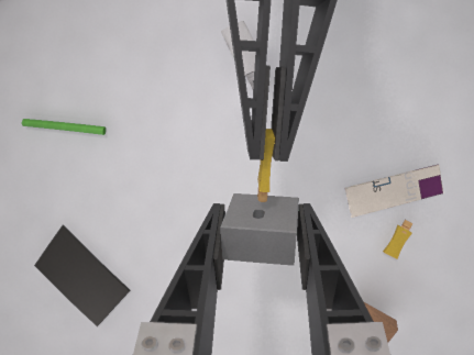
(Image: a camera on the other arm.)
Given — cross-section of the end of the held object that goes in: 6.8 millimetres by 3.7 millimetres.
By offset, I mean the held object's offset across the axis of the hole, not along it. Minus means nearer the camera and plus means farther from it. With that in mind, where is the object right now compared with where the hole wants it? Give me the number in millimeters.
+2 mm
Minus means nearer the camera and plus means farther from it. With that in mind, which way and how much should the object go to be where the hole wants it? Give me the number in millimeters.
-2 mm
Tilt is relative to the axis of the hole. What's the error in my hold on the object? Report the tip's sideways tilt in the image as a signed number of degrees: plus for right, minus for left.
-3.8°
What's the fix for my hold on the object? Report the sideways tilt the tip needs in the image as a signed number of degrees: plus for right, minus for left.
3.8°
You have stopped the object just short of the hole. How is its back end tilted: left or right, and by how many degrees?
Right, 3.8°
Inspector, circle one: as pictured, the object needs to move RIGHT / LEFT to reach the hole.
Left
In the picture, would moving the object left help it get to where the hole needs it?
Yes
